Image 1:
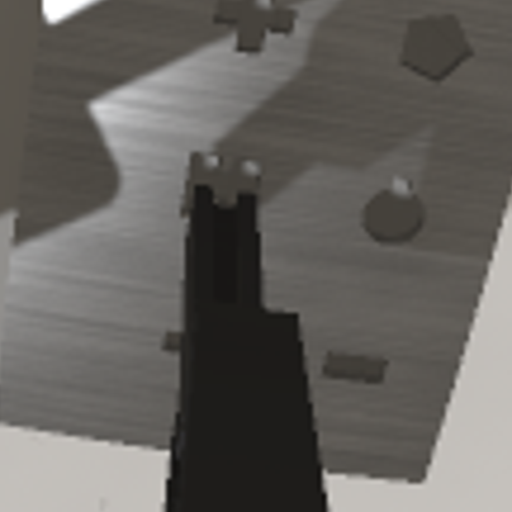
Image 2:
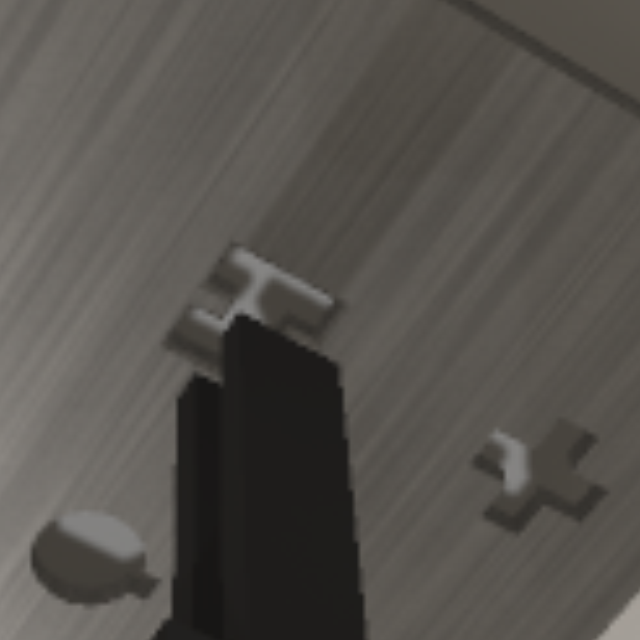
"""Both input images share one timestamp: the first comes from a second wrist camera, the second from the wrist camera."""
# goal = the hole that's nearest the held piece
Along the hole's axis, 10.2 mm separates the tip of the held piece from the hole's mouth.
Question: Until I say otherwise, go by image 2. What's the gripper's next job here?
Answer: It's lined up and straight, so push it straight in.
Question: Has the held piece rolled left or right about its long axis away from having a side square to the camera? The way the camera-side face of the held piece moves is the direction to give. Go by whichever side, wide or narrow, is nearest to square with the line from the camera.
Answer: Right
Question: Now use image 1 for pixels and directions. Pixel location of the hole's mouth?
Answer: x=221, y=190
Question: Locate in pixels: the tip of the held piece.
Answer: x=221, y=216
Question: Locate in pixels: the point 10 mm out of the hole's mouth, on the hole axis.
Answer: x=221, y=215
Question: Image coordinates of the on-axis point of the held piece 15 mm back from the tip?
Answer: x=221, y=259
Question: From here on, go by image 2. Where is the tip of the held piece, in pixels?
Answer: x=258, y=381
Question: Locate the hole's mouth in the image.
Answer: x=255, y=325
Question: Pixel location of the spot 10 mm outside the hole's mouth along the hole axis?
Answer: x=257, y=380
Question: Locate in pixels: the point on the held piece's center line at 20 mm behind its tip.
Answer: x=262, y=508
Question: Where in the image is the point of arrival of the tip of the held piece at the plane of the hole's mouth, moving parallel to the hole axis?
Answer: x=255, y=325
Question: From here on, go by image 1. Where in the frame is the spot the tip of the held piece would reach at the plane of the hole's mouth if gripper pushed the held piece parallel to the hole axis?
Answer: x=221, y=190
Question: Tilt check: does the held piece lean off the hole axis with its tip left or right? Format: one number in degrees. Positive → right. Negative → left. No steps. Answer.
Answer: -0.6
